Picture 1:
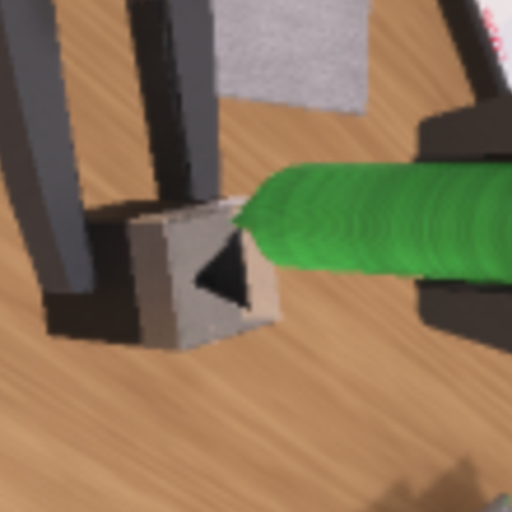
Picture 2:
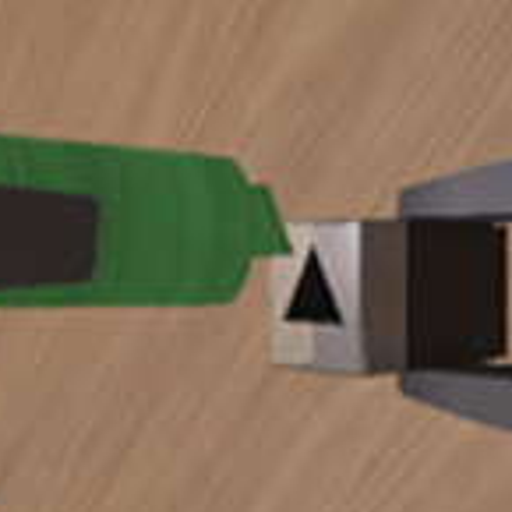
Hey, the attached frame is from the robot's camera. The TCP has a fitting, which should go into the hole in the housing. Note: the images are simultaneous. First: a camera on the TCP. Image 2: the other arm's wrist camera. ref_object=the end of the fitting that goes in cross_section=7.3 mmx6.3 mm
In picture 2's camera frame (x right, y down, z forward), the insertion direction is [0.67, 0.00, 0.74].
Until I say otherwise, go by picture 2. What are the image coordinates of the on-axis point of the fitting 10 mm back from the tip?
(173, 228)
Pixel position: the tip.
(269, 232)
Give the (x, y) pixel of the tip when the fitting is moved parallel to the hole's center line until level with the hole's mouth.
(364, 234)
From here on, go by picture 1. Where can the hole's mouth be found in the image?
(227, 273)
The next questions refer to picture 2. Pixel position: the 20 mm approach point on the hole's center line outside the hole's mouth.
(144, 303)
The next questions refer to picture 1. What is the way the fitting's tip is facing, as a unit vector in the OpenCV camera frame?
[-0.76, 0.01, 0.65]
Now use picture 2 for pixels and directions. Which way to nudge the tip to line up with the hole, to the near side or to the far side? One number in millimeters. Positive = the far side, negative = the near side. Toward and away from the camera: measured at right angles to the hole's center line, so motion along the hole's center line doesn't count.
+7.5
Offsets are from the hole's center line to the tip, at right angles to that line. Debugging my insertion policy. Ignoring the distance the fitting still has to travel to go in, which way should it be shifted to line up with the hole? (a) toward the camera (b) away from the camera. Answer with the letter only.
b
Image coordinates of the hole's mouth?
(312, 296)
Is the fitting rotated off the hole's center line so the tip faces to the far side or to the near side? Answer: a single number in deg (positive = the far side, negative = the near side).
-1
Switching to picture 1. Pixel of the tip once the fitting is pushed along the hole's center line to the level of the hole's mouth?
(177, 214)
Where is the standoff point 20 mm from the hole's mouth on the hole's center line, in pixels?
(372, 279)
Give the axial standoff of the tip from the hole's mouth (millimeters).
11.8
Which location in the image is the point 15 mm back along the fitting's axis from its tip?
(377, 218)
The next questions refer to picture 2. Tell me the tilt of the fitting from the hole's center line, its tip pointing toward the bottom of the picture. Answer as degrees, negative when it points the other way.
+1
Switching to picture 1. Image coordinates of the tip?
(258, 214)
